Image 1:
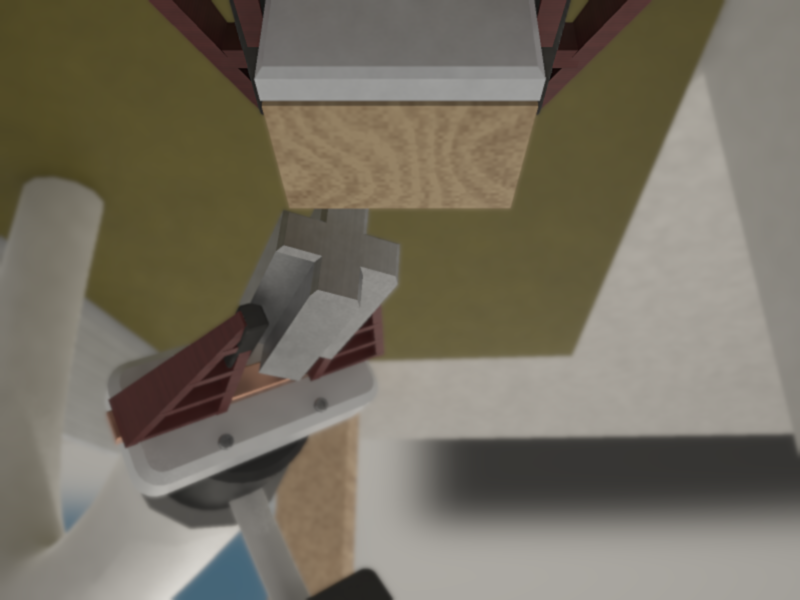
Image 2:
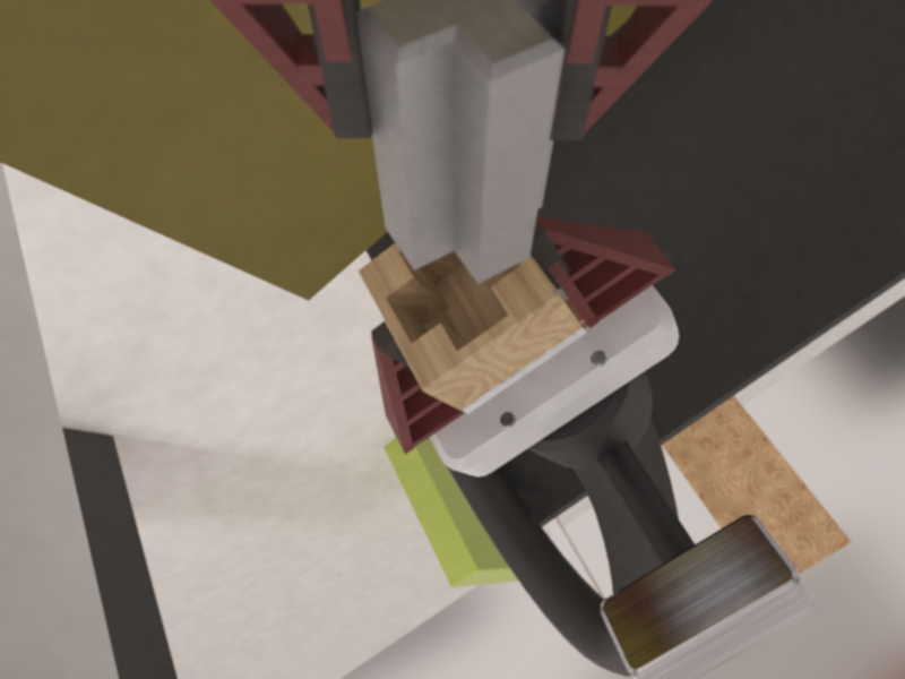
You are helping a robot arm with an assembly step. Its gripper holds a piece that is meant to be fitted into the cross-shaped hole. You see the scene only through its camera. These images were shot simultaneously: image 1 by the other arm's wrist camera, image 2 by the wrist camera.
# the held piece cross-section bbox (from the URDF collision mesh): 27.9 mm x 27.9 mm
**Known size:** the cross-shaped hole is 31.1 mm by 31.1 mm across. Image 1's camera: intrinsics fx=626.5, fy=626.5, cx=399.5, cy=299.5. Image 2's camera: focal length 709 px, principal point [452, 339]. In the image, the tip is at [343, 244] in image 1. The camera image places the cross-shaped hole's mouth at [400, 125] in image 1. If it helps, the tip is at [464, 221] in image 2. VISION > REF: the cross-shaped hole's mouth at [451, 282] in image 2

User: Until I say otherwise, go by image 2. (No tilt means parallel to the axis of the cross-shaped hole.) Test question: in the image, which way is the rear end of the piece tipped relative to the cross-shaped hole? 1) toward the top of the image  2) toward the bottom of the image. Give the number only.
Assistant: 1
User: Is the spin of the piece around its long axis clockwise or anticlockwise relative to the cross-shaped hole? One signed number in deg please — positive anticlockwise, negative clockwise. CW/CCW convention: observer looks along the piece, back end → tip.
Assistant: 3
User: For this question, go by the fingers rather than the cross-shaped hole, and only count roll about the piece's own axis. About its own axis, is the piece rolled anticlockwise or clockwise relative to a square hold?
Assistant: anticlockwise
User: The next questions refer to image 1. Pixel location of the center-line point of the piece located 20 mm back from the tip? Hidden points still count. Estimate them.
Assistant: [315, 286]
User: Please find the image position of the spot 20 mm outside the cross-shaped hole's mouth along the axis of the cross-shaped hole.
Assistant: [400, 192]
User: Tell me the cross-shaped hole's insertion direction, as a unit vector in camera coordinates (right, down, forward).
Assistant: [0.00, -0.45, -0.89]
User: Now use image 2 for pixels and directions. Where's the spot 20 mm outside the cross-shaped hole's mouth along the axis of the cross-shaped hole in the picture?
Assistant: [414, 249]
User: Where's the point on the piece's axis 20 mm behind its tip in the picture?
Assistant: [465, 147]
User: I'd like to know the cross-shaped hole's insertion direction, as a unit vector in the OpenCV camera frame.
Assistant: [0.38, 0.27, 0.89]
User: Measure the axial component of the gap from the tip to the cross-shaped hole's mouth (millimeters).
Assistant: 28.9
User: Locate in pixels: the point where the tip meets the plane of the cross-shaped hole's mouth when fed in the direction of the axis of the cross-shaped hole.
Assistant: [510, 274]
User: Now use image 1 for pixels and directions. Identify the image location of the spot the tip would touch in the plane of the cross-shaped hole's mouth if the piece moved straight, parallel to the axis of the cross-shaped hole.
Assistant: [330, 158]
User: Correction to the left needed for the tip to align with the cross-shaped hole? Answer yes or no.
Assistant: no
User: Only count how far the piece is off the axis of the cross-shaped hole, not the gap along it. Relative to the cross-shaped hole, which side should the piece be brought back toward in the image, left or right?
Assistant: Right
